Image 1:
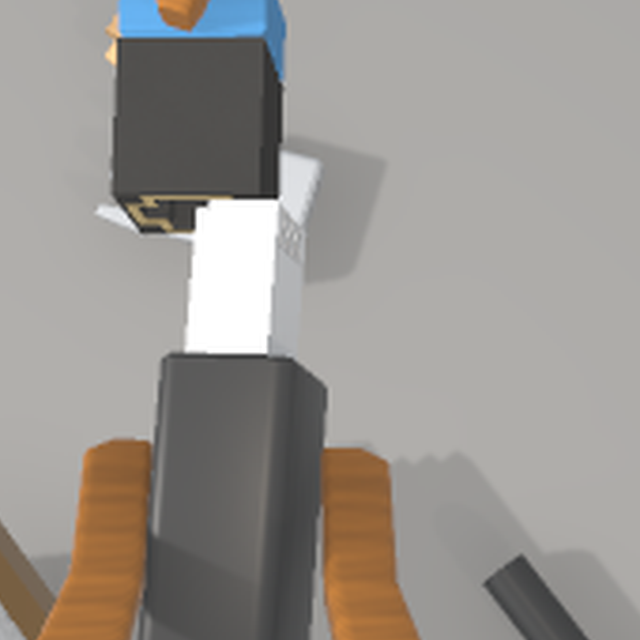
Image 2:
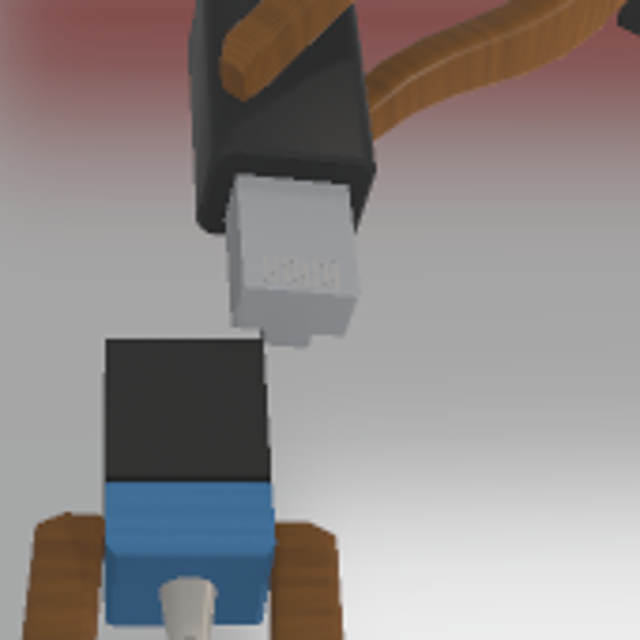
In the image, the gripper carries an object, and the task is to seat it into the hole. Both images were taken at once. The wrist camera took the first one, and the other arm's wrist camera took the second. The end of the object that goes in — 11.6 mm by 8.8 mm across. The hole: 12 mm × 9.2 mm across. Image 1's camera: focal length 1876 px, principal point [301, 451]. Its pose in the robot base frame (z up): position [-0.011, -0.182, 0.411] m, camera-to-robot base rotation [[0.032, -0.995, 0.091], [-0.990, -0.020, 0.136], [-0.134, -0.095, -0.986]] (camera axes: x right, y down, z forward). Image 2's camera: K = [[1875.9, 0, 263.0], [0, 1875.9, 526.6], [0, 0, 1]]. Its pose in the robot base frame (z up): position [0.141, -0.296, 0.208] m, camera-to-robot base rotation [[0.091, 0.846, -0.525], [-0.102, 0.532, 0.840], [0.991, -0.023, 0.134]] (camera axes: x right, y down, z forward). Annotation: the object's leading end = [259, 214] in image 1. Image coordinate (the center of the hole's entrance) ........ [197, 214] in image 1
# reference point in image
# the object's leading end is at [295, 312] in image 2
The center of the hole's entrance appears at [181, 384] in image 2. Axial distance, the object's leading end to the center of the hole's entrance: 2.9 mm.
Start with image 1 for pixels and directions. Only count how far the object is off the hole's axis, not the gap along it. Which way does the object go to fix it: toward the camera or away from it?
Away from the camera, 12 mm.

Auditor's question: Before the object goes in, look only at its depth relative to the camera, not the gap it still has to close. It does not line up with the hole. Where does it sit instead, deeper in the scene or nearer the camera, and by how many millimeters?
Nearer the camera, 12 mm

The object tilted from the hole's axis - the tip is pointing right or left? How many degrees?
right, 2°

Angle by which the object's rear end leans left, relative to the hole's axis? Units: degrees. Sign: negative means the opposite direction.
2

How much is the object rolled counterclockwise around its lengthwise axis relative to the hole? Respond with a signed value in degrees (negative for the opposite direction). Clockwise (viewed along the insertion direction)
7

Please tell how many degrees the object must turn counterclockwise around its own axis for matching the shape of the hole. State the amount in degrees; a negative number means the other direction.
-7

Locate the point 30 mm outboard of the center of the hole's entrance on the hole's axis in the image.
[184, 506]

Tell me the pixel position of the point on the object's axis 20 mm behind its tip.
[243, 421]

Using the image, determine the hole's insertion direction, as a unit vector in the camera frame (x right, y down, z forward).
[0.03, -0.99, 0.13]

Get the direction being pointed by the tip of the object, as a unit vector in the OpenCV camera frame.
[0.07, -0.99, 0.12]

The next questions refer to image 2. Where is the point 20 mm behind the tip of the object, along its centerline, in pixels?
[282, 165]

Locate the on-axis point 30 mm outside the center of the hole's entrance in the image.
[174, 160]

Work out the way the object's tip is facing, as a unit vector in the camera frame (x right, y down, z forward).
[0.06, 0.83, -0.56]

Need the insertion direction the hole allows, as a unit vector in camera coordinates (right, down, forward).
[0.05, 0.85, -0.53]

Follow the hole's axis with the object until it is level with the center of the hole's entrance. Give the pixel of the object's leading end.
[297, 336]

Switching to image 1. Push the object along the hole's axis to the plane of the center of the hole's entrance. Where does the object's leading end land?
[260, 184]
